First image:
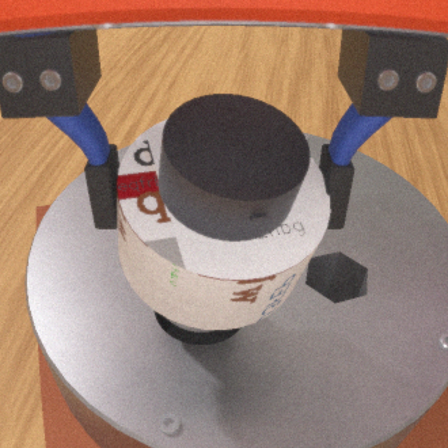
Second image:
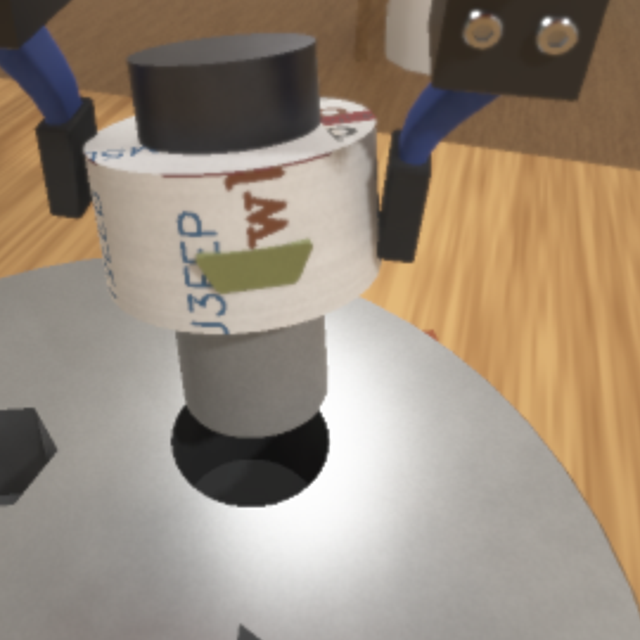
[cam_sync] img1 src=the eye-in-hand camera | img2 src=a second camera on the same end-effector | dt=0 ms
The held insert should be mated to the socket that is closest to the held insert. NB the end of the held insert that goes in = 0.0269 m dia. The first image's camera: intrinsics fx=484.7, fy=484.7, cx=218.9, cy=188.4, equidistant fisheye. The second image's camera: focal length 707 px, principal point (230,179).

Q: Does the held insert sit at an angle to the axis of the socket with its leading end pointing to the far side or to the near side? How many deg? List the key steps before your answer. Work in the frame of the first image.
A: Leading end at (198,293)
50 mm back along its center line: (226,187)
If it were straight, that would be at (200,156)
The difference has a component of 26.0 px to the near side
At about 2.62 px/mm, that's 26.0 / 2.62 = 9.9 mm
Its tail end leans asin(9.9 / 50) = 11° that way, so its leading end points to the far side
=> far side, 11°
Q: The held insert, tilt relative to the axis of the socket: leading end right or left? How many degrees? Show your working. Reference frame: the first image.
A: Leading end at (198,293)
50 mm back along its center line: (226,187)
If it were straight, that would be at (200,156)
The difference has a component of 25.6 px right
At about 4.42 px/mm, that's 25.6 / 4.42 = 5.8 mm
Its tail end leans asin(5.8 / 50) = 7° that way, so its leading end points left
=> left, 7°
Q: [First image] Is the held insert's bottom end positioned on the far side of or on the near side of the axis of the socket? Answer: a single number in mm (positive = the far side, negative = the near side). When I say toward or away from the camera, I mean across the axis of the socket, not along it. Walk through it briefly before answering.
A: The first image: leading end at (198,293), socket at (201,305)
The second image: leading end at (256,392), socket at (250,435)
Let g be the gap along the axis, d the offset away from the first image's camera, and s the offset to the right in the first image
s ≈ -0.9 mm
In the first image it looks 3.8 mm out along the axis: 0.61 g + 0.79 d = 3.8
In the second image it looks 7.6 mm out along the axis: 0.63 g - 0.76 d + 0.14 s = 7.6
Solving: g = 9.4 mm, d = -2.4 mm
=> -2.4
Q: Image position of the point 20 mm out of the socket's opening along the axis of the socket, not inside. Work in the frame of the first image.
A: (201,263)
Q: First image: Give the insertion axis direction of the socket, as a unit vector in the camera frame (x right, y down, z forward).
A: [-0.04, 0.78, 0.62]
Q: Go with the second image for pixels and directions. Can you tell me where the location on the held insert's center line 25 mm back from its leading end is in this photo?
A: (244,271)
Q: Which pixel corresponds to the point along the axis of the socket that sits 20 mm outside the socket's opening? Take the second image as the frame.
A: (249,359)
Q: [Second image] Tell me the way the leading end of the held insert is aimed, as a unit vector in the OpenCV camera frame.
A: [0.10, 0.94, 0.31]
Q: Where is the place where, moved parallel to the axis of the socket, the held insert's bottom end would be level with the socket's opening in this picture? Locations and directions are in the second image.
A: (257,426)
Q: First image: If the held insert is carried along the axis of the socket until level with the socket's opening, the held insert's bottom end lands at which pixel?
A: (198,311)
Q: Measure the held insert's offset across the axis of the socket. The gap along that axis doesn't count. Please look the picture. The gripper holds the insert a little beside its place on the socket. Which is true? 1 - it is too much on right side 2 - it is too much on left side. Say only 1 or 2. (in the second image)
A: 1
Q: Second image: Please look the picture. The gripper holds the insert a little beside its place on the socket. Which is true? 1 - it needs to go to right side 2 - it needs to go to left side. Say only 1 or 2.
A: 2
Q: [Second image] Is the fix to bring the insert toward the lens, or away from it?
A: Toward the lens, 2.2 mm.
